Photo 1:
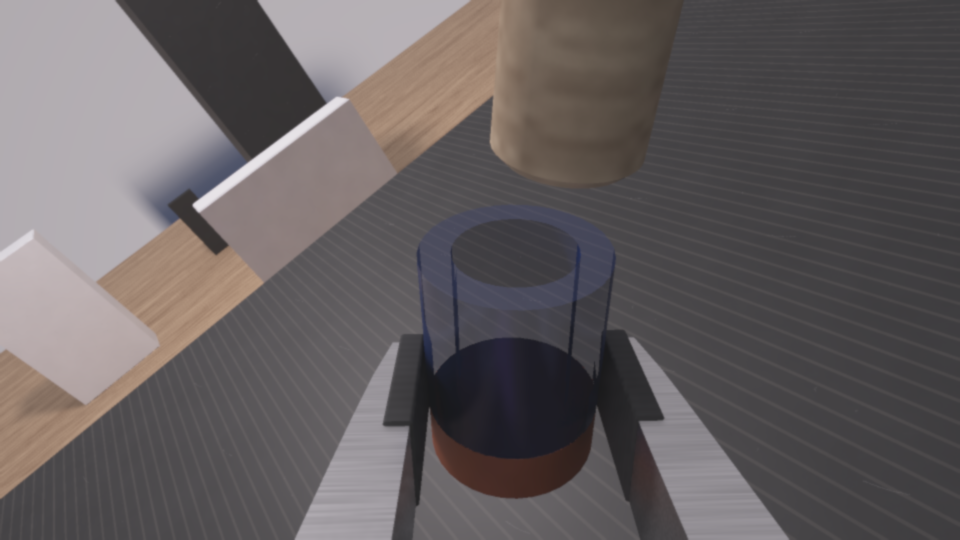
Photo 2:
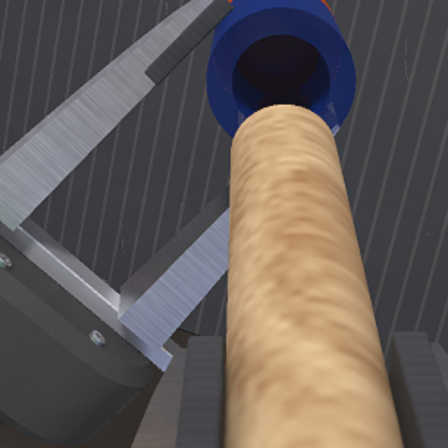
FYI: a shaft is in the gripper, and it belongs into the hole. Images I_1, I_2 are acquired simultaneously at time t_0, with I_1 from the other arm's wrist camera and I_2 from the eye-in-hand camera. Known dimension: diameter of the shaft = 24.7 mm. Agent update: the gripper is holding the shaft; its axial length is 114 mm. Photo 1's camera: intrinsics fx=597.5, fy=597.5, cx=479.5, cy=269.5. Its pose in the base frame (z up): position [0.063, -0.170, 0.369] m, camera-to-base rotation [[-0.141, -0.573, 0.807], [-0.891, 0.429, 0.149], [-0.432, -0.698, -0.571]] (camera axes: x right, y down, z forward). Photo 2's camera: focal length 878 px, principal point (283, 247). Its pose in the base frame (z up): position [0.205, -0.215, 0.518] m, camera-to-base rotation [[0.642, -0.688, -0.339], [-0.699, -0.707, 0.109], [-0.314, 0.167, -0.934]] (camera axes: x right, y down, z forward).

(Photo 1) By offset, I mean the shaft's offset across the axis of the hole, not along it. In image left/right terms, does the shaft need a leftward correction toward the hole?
Yes
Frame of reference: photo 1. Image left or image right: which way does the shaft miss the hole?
Image right
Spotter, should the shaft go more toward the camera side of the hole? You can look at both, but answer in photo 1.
No
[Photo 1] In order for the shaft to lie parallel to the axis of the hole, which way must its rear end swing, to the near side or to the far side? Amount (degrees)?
2.9° to the far side
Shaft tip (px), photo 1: (565, 157)
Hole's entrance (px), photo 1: (515, 250)
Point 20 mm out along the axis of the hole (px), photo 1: (517, 152)
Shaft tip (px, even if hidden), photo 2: (283, 150)
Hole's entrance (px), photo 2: (281, 84)
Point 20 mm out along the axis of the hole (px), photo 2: (284, 106)
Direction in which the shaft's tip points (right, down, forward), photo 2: [-0.04, -0.51, 0.86]
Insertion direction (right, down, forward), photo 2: [-0.04, -0.43, 0.90]
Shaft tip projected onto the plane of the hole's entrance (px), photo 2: (280, 122)
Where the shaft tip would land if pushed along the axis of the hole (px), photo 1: (557, 269)
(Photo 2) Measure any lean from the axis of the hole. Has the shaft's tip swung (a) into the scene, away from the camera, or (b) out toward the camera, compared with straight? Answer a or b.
b
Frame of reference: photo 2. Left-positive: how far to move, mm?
-1 mm
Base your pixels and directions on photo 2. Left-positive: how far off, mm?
1 mm
